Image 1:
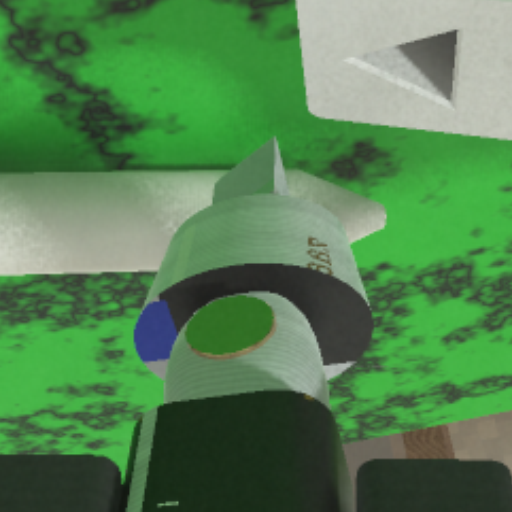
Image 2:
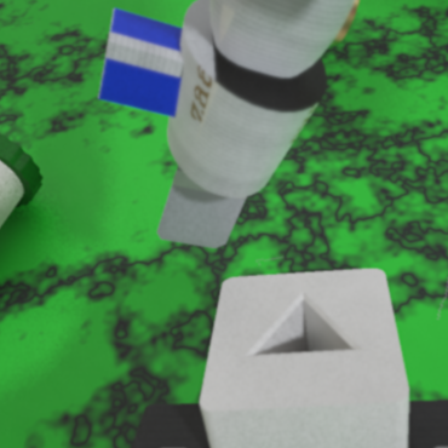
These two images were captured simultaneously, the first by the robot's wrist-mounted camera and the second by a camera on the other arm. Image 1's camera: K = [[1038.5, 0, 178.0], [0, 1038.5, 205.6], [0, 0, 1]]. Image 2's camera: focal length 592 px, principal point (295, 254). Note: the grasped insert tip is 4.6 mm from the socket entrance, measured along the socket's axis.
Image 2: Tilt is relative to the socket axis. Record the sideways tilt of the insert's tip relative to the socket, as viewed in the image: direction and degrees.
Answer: Left, 24°

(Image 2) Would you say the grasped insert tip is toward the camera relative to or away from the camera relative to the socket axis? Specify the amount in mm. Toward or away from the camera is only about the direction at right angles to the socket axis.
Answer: away, 19.0 mm

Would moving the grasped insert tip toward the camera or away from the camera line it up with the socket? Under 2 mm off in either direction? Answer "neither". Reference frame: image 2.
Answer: toward

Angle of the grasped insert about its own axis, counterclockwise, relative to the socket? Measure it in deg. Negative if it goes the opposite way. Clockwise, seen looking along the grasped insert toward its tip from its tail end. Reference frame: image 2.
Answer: 10

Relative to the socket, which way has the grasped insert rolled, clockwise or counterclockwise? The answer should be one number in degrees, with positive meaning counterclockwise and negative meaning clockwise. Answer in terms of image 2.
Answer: 10

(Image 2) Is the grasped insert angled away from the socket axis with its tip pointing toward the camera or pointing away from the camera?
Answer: away
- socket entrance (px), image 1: (419, 67)
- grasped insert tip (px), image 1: (261, 168)
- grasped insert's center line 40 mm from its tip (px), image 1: (246, 423)
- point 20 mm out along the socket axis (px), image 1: (385, 244)
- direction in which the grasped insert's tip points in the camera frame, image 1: [0.10, -0.55, 0.83]
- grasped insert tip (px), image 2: (188, 232)
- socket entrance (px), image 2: (303, 330)
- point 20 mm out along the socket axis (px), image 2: (287, 173)
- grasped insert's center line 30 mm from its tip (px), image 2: (261, 37)
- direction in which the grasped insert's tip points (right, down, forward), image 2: [-0.37, 0.64, 0.67]
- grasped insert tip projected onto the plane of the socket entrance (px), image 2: (194, 260)
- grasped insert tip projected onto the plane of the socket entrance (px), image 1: (270, 135)

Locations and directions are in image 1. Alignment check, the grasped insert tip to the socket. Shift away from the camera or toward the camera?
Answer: toward

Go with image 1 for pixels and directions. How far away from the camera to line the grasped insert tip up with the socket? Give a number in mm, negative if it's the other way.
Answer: -17.9
